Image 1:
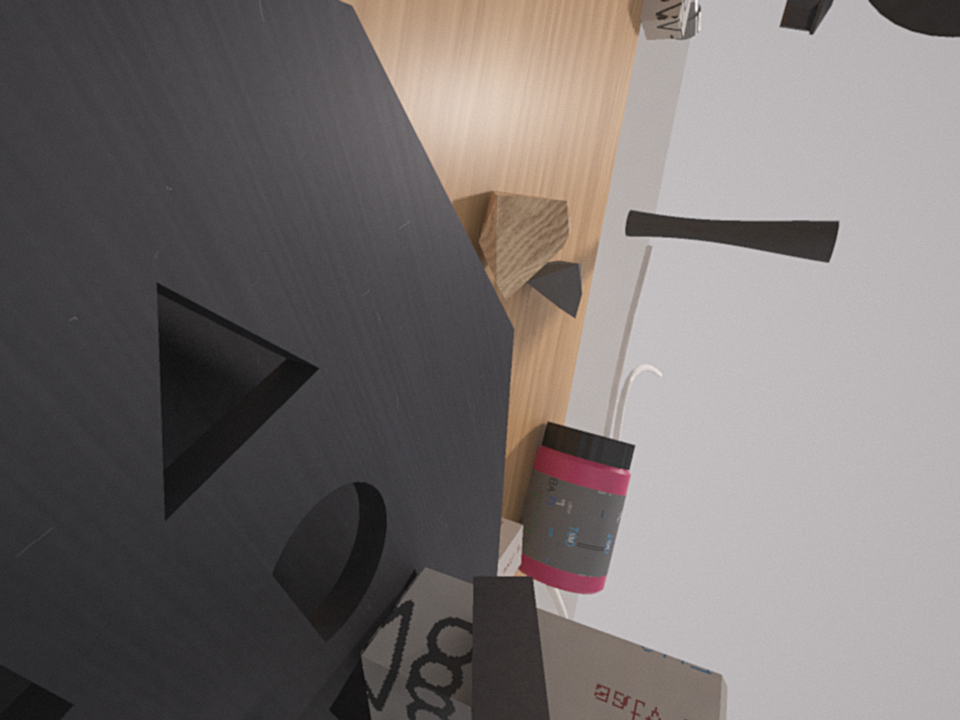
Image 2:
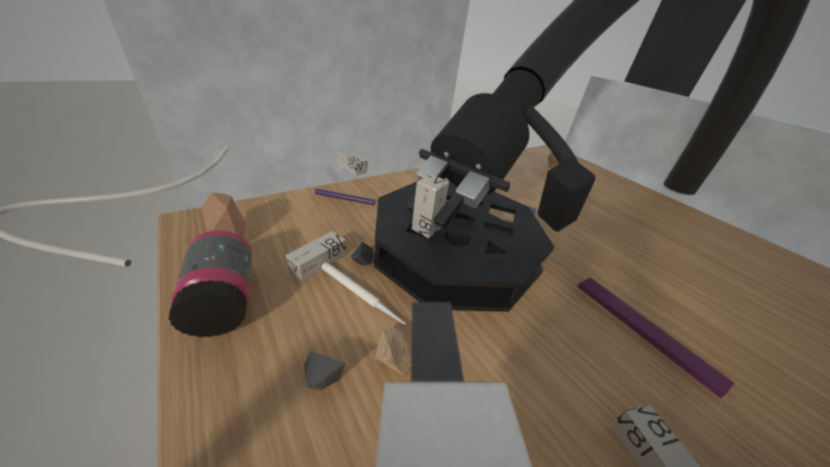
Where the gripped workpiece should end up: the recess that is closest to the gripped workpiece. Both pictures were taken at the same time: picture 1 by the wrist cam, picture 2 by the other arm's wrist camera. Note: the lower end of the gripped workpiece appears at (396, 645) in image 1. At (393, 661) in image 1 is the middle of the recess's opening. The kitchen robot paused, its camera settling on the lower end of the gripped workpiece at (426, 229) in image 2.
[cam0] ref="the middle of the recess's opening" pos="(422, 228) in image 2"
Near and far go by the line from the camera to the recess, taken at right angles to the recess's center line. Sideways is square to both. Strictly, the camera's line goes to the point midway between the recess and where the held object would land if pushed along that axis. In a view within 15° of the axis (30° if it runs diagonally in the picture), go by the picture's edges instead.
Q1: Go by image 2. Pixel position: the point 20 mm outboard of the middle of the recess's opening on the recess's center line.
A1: (424, 209)

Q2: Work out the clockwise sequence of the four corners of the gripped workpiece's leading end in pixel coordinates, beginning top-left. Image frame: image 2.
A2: (413, 229), (424, 221), (439, 229), (428, 238)

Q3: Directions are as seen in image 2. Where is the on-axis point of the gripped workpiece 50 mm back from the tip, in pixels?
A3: (433, 182)

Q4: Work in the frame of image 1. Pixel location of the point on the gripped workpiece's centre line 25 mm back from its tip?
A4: (532, 705)

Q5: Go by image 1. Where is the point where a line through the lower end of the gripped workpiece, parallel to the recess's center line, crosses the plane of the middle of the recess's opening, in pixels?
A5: (392, 643)

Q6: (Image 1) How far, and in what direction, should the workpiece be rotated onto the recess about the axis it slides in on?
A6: 17.5 degrees counterclockwise

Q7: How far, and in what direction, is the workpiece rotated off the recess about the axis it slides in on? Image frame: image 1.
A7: 17.5 degrees clockwise

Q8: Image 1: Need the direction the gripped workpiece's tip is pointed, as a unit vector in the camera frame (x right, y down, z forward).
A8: [-0.90, -0.15, 0.40]

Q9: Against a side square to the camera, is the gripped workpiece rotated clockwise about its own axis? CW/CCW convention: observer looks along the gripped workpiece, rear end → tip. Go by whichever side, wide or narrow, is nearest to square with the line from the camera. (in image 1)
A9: Yes

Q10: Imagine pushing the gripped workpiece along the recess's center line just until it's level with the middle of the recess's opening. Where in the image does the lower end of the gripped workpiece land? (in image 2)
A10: (426, 230)

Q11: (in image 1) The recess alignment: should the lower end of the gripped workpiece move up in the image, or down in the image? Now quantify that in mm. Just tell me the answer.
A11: Down, 2.4 mm

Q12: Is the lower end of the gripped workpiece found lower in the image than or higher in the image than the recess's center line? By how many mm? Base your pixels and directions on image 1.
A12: Higher, 2.4 mm

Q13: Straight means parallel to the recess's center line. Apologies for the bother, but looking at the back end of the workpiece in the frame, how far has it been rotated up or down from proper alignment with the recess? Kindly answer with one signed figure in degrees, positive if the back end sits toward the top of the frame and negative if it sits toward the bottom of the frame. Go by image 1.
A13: +3.7°

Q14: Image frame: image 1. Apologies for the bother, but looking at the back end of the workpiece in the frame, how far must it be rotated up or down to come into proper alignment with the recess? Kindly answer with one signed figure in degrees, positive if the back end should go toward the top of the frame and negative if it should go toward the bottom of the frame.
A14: -3.7°

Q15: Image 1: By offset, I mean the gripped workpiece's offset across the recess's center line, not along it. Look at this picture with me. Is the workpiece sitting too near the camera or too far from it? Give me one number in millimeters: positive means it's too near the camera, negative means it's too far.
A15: +4.0 mm

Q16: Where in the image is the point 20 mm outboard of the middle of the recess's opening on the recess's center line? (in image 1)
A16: (493, 717)
